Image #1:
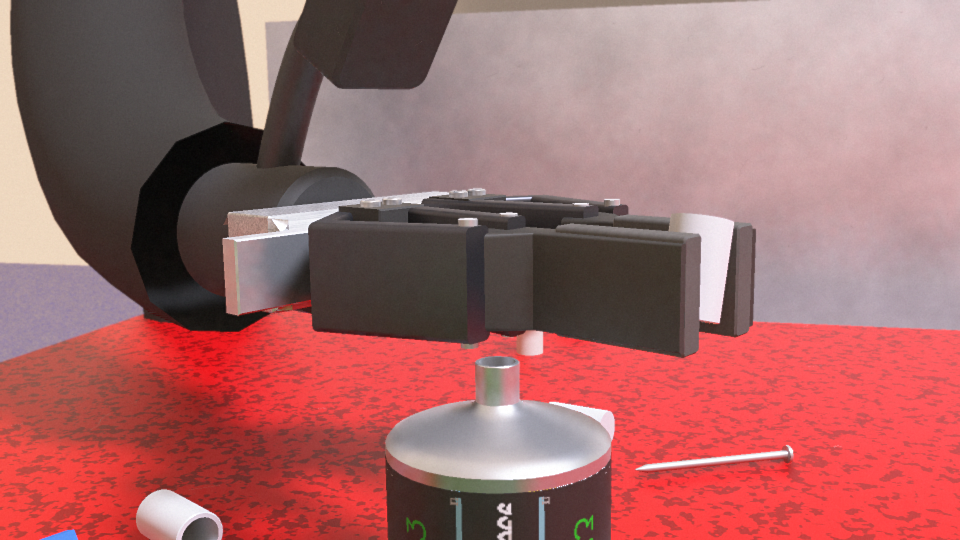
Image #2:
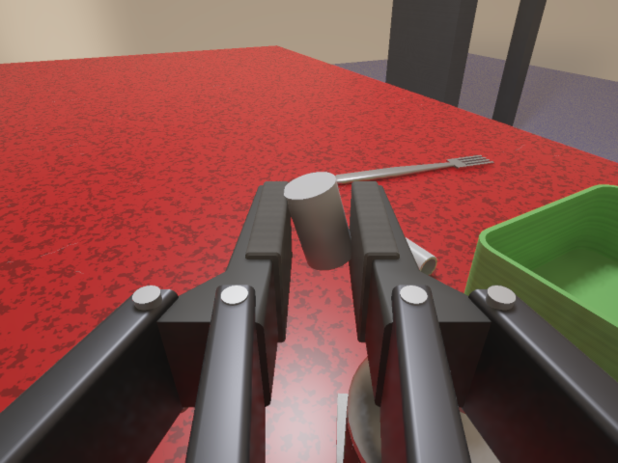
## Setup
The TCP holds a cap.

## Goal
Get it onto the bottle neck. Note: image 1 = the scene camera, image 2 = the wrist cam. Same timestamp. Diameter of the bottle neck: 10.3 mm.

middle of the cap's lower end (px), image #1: (687, 319)
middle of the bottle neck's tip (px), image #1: (497, 361)
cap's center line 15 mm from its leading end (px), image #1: (696, 255)
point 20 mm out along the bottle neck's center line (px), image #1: (496, 276)
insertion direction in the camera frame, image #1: [0.01, 0.99, 0.16]
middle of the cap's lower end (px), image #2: (330, 255)
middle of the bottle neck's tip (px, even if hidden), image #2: (461, 365)
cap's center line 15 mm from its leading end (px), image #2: (317, 212)
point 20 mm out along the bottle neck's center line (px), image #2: (480, 302)
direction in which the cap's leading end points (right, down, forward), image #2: [0.26, 0.81, 0.52]
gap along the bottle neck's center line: 9 mm
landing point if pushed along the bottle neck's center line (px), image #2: (329, 279)
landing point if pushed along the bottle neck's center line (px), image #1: (686, 357)
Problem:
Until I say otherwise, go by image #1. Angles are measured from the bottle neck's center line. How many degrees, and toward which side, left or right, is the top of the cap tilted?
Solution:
8.2 degrees, right
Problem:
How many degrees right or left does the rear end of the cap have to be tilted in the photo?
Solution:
8.2° left.
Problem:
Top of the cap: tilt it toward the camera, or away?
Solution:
Toward
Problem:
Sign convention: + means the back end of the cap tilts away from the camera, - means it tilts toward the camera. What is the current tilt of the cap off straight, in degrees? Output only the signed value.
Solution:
+12.4
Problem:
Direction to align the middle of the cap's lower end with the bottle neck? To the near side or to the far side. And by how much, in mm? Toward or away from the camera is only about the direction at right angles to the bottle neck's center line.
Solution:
7 mm to the near side
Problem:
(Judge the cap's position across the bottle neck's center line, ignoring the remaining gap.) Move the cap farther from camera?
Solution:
No
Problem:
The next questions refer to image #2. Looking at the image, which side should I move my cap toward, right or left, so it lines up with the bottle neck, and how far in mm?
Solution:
Right, 37 mm
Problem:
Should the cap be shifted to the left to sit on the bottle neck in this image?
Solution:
No
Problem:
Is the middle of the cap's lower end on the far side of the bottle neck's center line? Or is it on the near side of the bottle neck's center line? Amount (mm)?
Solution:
24 mm to the far side
